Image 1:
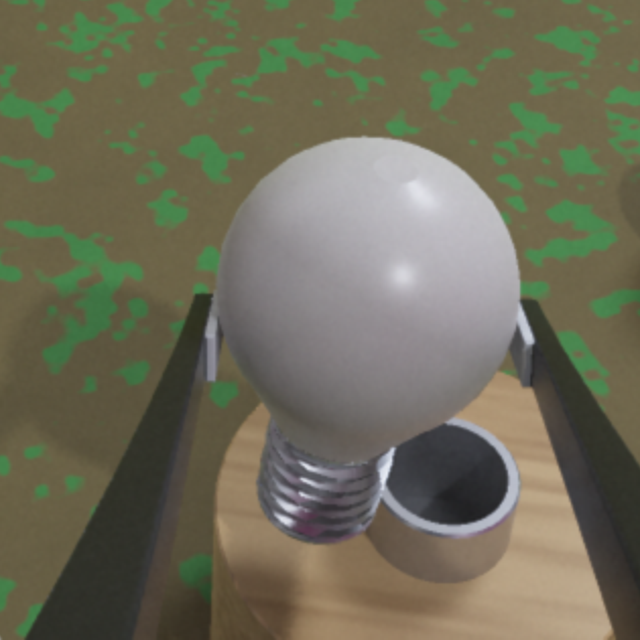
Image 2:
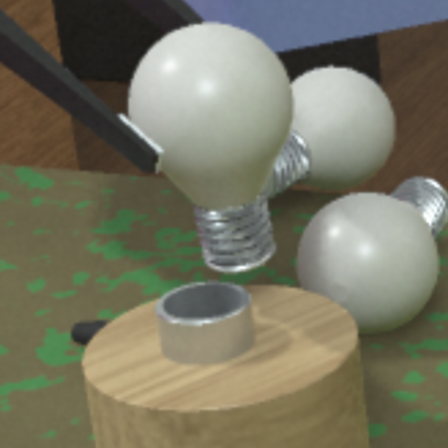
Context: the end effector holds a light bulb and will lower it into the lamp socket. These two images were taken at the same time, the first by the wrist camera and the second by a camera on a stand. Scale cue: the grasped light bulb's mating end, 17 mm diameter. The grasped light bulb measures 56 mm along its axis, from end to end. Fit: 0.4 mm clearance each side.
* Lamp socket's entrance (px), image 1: (445, 472)
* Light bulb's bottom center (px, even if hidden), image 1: (316, 497)
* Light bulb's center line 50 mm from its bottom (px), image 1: (385, 212)
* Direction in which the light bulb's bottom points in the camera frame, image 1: [-0.15, 0.82, 0.55]
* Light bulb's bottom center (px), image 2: (240, 255)
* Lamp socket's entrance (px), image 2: (202, 301)
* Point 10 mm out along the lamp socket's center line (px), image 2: (197, 260)
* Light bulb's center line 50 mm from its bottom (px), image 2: (202, 57)
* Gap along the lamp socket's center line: 2.4 mm
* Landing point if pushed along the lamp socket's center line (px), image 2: (241, 264)
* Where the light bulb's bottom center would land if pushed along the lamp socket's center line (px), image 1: (315, 508)
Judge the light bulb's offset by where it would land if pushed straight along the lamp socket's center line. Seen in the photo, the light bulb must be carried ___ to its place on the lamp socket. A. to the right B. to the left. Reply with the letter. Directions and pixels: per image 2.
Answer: B
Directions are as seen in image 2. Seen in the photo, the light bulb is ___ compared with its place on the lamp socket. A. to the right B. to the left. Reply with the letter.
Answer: A
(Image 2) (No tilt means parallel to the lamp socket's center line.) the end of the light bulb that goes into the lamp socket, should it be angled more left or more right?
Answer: left
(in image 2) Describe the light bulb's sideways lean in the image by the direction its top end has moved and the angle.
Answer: Left, 3°
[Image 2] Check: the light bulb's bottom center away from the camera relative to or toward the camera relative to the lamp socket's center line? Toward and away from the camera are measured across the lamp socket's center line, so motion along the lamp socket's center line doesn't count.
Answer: Away
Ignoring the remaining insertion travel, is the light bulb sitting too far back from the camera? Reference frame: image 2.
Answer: Yes.
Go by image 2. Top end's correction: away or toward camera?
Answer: away
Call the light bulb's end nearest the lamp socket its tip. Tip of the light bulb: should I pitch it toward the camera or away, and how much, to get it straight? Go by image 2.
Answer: Toward, 5°
